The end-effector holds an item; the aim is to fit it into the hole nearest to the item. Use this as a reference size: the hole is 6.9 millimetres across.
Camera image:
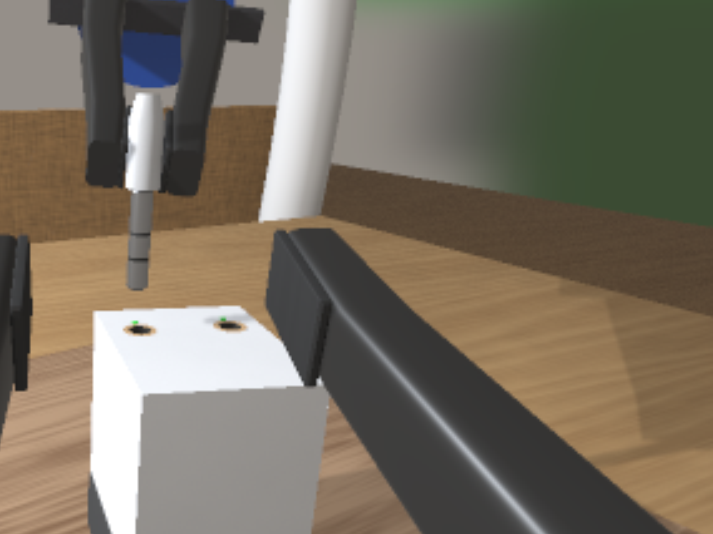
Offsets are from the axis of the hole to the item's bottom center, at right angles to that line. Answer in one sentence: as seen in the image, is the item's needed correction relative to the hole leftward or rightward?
Its needed correction is rightward.
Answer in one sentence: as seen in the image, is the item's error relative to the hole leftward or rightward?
Its error is leftward.
